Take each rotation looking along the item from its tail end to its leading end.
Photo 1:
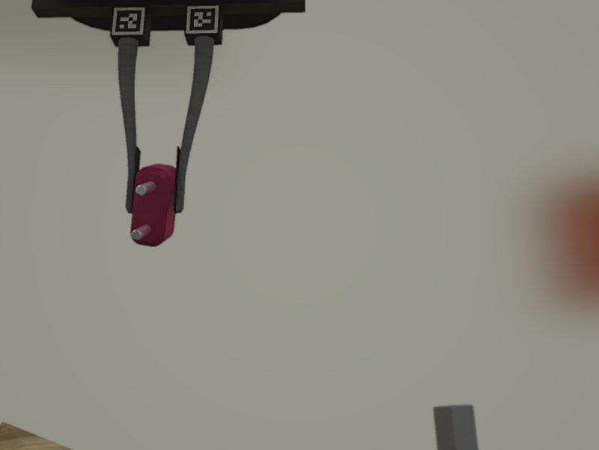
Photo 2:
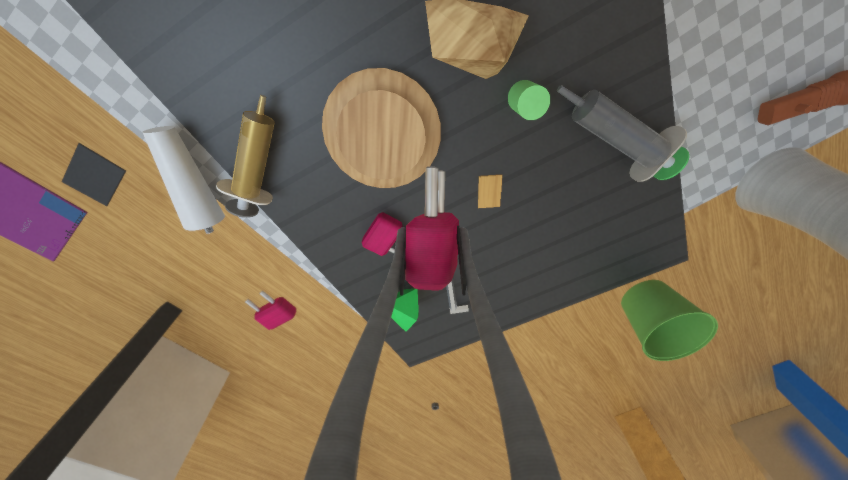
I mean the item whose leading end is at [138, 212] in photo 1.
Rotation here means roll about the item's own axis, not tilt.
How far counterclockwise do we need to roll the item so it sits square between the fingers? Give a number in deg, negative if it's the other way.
-8.8

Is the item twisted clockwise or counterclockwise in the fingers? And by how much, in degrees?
8.8 degrees counterclockwise
